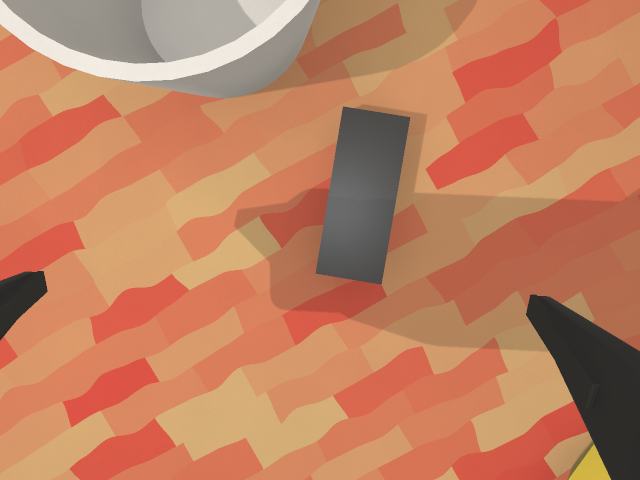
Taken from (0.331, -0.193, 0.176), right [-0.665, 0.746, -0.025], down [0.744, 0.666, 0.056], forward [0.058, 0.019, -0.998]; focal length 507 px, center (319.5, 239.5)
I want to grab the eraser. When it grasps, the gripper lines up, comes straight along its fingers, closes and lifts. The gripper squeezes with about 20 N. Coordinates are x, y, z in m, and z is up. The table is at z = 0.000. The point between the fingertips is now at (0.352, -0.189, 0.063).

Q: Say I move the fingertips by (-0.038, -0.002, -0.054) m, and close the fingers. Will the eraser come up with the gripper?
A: Yes

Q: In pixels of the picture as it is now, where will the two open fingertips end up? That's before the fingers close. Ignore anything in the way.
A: (206, 169) and (538, 183)

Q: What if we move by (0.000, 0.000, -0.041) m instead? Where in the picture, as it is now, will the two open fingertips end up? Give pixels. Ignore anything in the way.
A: (120, 262) and (476, 279)

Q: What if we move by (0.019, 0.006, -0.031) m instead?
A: (80, 329) and (456, 347)
